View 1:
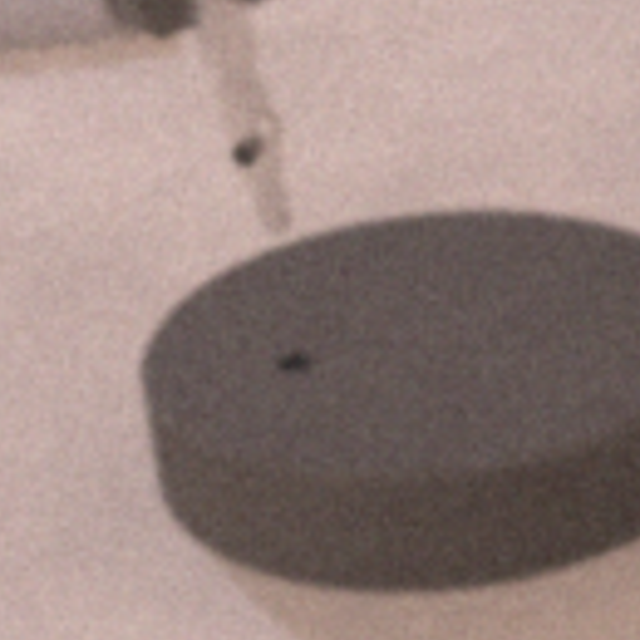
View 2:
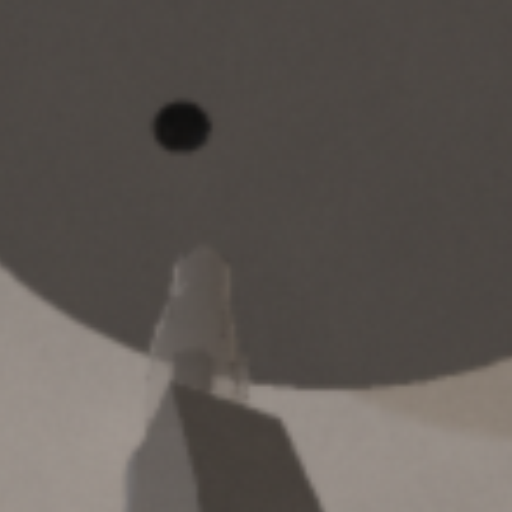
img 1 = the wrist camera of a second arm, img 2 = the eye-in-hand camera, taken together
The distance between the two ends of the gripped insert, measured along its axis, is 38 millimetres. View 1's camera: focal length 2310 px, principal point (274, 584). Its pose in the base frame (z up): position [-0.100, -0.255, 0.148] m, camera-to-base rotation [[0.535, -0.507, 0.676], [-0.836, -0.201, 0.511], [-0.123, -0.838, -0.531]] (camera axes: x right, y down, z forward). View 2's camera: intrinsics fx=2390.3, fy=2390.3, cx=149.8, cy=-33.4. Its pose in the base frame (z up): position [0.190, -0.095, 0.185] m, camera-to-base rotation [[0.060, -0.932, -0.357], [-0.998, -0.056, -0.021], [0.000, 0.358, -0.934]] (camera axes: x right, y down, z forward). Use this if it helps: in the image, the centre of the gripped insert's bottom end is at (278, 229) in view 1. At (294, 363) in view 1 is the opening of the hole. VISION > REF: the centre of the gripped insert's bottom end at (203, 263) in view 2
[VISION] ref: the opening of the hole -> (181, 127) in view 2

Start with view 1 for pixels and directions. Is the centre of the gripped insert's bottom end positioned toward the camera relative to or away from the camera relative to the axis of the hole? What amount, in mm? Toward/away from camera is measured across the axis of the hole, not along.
2.1 mm toward

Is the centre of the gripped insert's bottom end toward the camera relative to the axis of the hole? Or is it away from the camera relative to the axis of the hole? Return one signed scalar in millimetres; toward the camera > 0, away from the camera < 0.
2.1

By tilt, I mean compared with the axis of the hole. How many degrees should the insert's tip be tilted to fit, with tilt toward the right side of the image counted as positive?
-7°

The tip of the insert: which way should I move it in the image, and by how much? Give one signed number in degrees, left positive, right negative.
7°

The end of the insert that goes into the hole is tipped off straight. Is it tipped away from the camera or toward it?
away

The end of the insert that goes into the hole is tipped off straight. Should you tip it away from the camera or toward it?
toward

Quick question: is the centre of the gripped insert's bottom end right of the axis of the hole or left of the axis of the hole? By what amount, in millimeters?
0.3 mm right
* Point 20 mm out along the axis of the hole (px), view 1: (275, 217)
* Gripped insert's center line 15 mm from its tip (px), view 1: (247, 117)
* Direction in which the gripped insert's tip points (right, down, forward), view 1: [0.24, 0.79, 0.56]
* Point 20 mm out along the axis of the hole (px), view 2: (185, 247)
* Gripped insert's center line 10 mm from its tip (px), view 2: (194, 347)
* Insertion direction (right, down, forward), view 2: [0.00, -0.36, 0.93]
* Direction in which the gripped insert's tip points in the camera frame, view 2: [0.08, -0.46, 0.89]
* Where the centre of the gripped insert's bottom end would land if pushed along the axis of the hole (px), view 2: (198, 146)
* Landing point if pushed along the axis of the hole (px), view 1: (297, 370)

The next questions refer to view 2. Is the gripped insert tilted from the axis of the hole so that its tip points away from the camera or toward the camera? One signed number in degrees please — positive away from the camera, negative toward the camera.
-6

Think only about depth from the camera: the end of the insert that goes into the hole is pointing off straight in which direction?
Toward the camera
